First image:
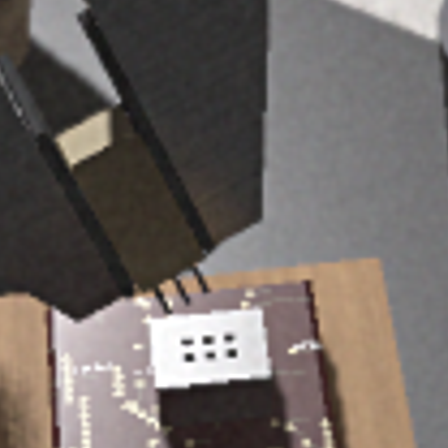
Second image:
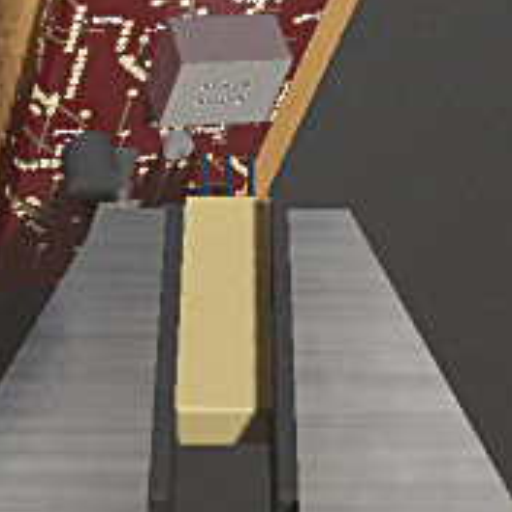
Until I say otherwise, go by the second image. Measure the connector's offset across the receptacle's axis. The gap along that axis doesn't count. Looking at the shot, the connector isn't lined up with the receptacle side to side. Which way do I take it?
Right

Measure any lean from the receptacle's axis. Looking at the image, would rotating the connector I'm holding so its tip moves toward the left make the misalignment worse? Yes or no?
No

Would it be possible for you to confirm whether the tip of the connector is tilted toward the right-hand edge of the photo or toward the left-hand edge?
It is tilted toward the right-hand edge.

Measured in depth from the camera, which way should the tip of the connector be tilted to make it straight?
Toward the camera

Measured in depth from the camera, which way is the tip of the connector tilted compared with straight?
Away from the camera

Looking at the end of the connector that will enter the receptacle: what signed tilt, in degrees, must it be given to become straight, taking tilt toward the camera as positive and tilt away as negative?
8°

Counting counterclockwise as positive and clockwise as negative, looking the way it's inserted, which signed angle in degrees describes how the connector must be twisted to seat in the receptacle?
-15°

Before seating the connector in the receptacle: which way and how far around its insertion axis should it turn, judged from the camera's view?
clockwise 15°

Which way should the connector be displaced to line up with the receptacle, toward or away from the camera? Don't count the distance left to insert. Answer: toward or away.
away
